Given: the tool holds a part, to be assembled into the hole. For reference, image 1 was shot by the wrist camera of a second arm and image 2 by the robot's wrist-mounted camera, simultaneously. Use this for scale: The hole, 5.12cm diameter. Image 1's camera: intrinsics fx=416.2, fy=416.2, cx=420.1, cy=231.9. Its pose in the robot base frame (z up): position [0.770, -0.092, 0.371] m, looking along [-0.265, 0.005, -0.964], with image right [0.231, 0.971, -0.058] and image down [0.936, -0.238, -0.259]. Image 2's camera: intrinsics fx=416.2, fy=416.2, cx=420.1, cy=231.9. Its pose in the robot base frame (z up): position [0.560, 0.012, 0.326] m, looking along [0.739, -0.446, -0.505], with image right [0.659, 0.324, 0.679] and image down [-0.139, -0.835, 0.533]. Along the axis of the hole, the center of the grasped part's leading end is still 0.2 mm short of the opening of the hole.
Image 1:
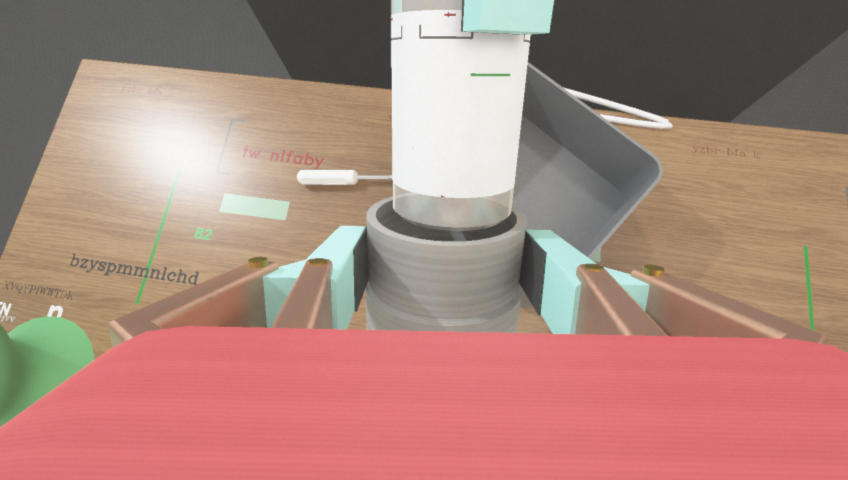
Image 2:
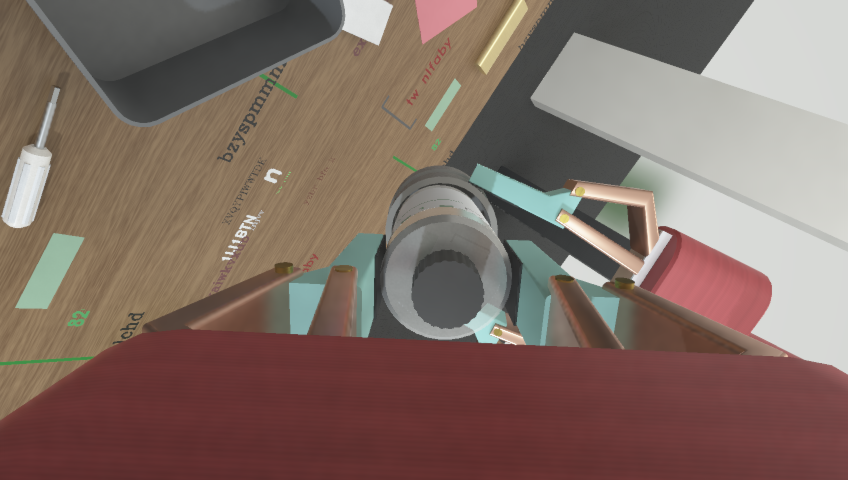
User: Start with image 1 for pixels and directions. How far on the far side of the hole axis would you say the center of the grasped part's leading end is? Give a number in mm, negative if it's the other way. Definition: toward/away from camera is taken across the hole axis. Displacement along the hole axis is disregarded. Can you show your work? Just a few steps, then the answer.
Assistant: Image 1: leading end at (451, 210), hole at (445, 213)
Image 2: leading end at (438, 227), hole at (441, 232)
Let g be the gap along the axis, d the offset away from image 1's camera, and s the offset to the right in image 1
s ≈ 2.0 mm
In image 1 it looks 1.1 mm out along the axis: 0.94 g + 0.34 d = 1.1
In image 2 it looks -1.0 mm across the axis (right is positive): -0.78 d + 0.62 s = -1.0
Solving: g = 0.1 mm, d = 2.9 mm
Answer: 2.9
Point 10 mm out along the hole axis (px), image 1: (446, 187)
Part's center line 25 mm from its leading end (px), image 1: (454, 143)
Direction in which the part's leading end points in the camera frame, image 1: [-0.02, 0.92, 0.38]
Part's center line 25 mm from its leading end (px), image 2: (440, 239)
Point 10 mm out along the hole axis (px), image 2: (442, 237)
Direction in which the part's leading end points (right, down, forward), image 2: [0.01, -0.23, 0.97]
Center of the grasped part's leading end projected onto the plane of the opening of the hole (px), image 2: (438, 226)
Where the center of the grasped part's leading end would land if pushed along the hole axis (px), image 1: (451, 211)

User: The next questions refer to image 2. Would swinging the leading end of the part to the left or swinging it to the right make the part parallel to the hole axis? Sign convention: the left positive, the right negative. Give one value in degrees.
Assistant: 0
